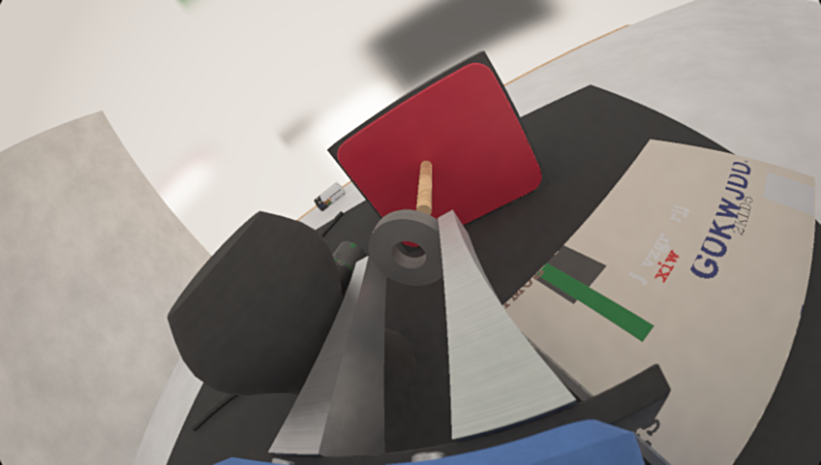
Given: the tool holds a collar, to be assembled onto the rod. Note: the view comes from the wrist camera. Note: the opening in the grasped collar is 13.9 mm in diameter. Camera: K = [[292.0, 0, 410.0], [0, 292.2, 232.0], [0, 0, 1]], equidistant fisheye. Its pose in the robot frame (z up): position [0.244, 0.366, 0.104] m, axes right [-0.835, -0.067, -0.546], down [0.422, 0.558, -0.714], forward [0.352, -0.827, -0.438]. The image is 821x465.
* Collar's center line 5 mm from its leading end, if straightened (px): (411, 252)

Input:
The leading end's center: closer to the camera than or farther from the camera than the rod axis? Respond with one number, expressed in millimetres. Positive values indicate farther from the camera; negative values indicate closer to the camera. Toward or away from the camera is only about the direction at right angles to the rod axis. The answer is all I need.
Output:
8.6

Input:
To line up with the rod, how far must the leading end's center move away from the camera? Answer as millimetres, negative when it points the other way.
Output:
-8.6
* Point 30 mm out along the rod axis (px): (421, 253)

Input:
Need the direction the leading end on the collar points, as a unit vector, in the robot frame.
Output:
[-0.13, -0.99, -0.06]

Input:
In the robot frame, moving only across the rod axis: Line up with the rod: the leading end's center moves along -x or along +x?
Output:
-x
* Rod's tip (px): (423, 211)

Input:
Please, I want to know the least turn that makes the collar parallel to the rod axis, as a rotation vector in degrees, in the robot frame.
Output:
[-4, 0, 7]

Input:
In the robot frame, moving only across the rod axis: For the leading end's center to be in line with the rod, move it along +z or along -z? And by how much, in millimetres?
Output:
4.7 mm +z
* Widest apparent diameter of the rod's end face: 15 px
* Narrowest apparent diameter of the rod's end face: 13 px
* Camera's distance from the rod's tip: 12.7 cm

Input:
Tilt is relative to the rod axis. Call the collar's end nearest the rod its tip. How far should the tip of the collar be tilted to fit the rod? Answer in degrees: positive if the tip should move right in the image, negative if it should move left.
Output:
-8.0°

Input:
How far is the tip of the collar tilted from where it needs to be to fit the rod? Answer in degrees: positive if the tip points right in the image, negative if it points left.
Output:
+8.0°
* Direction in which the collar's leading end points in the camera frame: [0.21, -0.56, 0.80]

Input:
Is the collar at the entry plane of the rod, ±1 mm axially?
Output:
No
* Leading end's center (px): (412, 244)
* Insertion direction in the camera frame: [0.07, -0.56, 0.83]
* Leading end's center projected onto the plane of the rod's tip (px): (414, 227)
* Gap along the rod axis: 13.4 mm
